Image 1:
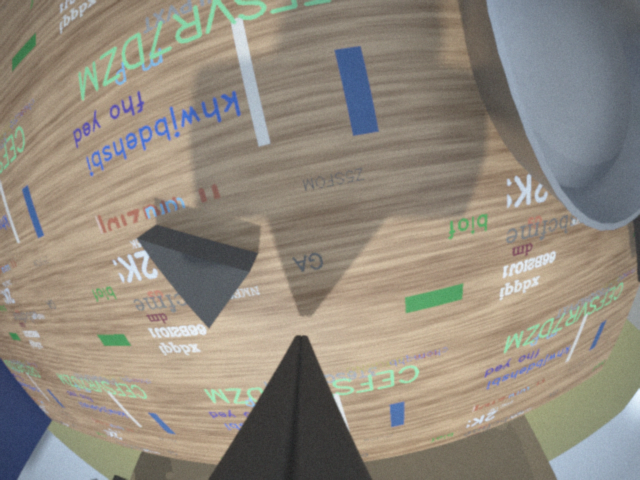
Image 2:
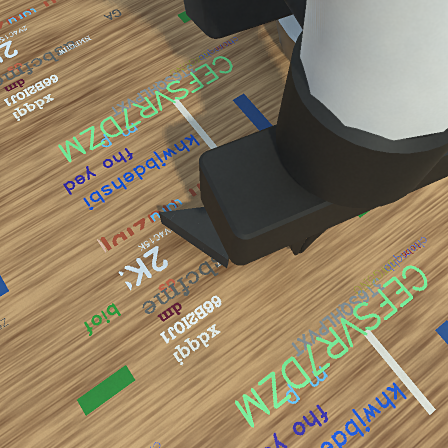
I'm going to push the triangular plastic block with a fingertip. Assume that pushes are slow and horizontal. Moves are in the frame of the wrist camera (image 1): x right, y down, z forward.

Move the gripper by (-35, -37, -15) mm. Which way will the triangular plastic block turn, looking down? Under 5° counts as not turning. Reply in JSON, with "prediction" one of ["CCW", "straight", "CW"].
{"prediction": "CCW"}

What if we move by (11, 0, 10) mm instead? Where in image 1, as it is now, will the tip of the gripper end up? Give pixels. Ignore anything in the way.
(322, 332)

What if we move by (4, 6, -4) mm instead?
(310, 352)
